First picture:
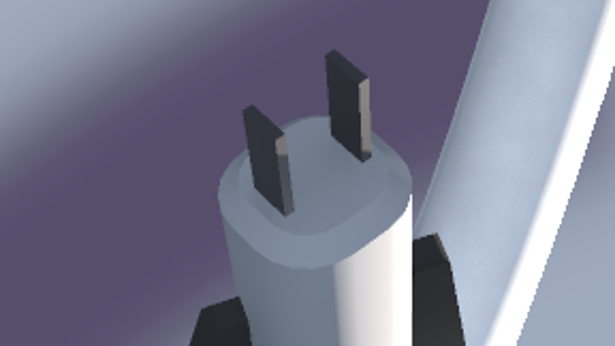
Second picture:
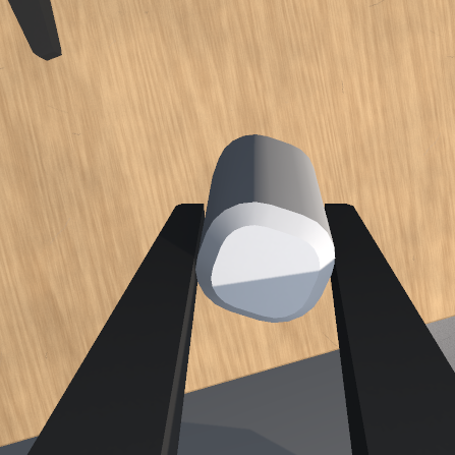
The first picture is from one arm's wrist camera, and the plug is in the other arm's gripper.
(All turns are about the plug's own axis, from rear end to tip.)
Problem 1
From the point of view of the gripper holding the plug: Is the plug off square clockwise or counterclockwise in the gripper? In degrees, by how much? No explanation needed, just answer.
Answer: 20° clockwise

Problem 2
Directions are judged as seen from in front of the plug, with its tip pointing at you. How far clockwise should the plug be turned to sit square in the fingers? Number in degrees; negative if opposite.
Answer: 20

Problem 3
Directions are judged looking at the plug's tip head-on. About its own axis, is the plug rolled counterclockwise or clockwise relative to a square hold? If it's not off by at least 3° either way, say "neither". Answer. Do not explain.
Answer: counterclockwise
